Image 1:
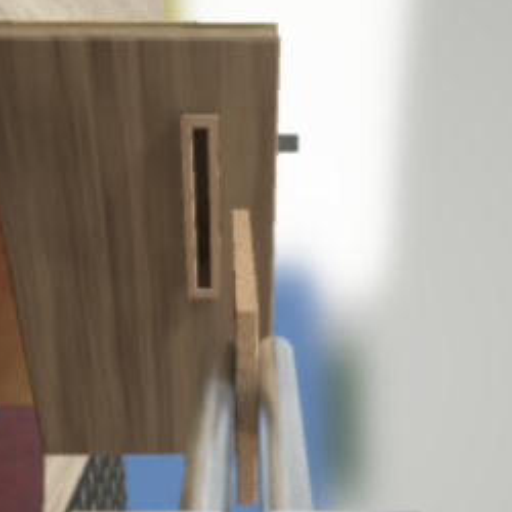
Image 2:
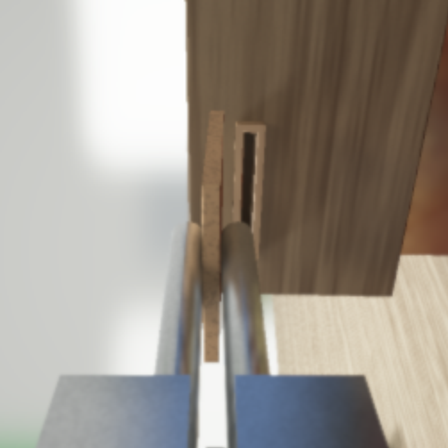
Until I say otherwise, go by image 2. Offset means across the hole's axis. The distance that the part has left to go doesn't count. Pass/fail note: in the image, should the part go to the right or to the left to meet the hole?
To the right

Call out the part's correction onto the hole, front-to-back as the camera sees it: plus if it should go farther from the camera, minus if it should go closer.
+12.1 mm
